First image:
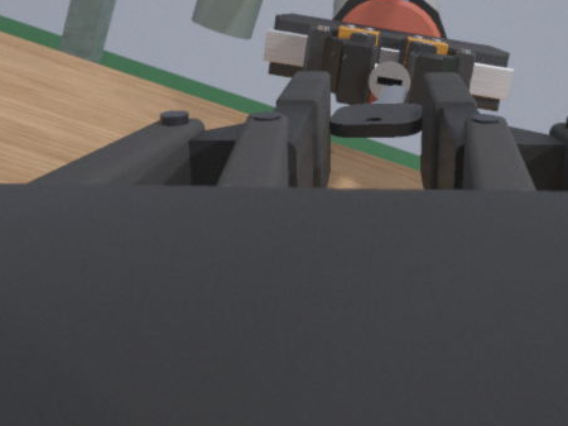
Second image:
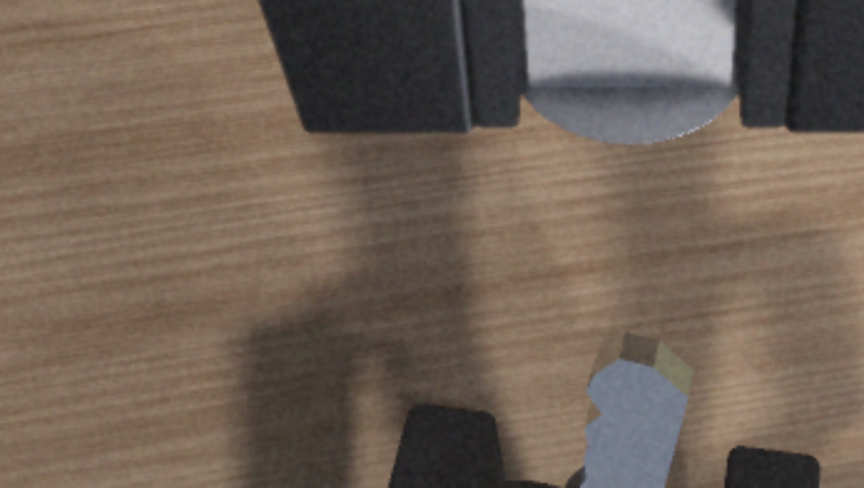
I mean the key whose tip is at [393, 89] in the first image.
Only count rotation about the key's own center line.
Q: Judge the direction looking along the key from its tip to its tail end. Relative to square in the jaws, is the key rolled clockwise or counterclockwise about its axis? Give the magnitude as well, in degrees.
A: 3 deg clockwise
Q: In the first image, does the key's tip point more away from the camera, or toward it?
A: Away
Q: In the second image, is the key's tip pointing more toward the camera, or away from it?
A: Toward
